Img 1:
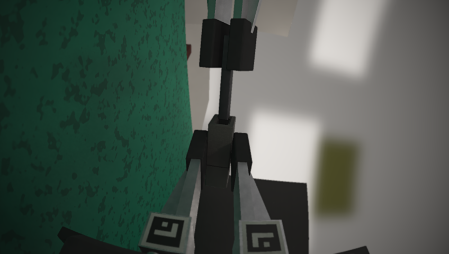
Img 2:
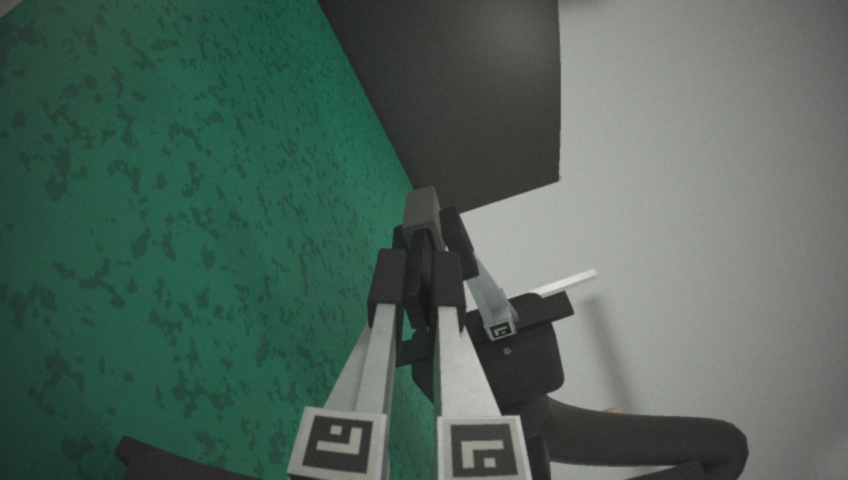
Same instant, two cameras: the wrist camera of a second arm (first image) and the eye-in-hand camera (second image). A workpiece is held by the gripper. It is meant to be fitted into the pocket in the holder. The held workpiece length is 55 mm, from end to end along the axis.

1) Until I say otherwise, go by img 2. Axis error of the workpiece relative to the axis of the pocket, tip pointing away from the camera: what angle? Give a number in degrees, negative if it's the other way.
4
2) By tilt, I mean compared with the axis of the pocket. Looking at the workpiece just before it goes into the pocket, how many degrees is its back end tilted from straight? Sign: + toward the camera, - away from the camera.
+4°
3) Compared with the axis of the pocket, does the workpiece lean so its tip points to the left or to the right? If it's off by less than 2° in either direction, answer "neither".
Right
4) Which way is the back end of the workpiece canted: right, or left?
It's canted left.
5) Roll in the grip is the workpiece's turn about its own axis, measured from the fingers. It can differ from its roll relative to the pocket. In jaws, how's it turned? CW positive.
-17°
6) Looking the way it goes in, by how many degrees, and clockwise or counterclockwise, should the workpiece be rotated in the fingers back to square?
It should be rotated 17° clockwise back to square.
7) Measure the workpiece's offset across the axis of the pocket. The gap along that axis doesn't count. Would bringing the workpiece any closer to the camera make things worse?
Yes
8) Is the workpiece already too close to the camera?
Yes
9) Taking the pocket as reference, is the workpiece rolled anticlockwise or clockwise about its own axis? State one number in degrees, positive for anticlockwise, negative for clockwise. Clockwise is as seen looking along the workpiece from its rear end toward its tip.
-2
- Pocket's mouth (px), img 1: (223, 119)
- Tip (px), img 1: (224, 117)
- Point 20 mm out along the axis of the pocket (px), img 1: (225, 90)
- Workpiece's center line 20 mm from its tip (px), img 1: (226, 88)
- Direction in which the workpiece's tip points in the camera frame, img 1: [-0.07, 0.96, 0.27]
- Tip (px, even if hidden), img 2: (424, 243)
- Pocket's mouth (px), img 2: (424, 246)
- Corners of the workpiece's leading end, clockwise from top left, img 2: (415, 231), (426, 228), (433, 255), (422, 257)
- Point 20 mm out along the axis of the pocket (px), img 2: (424, 270)
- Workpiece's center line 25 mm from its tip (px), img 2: (420, 269)
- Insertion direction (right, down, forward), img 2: [0.01, -0.46, 0.89]
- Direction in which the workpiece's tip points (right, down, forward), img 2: [0.05, -0.40, 0.92]
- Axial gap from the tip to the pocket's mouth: 0.7 mm
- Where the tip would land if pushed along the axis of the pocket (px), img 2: (424, 242)
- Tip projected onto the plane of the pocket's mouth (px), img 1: (224, 118)
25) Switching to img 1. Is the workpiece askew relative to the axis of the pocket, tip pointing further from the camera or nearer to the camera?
Nearer
